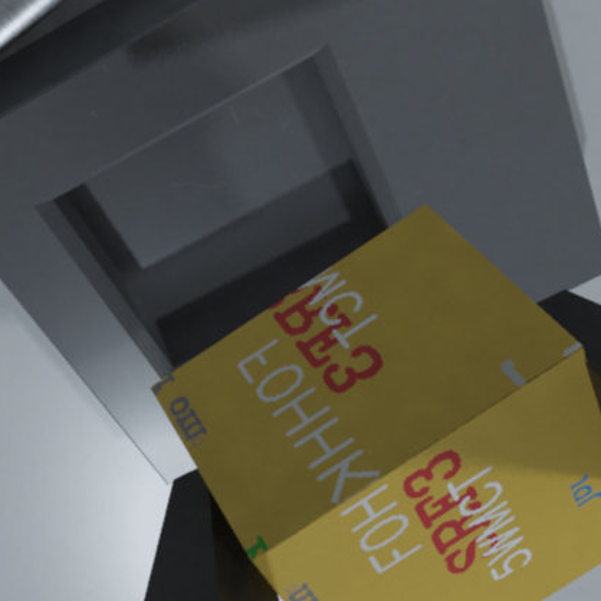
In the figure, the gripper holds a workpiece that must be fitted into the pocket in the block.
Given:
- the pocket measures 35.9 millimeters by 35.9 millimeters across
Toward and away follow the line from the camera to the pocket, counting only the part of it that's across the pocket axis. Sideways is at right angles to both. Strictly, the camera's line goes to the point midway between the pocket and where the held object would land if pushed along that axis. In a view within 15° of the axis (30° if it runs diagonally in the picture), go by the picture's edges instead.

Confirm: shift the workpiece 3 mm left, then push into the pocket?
No. Swing the workpiece's rear end 10 degrees left, pivoting on its leading end. Then make that move, and slide it straight in.
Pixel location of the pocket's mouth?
[239, 236]
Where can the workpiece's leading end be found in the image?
[338, 389]
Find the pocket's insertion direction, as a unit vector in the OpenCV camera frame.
[-0.18, -0.66, 0.73]
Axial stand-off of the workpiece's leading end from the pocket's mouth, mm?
31 mm
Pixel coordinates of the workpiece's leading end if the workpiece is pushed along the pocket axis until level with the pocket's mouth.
[261, 227]
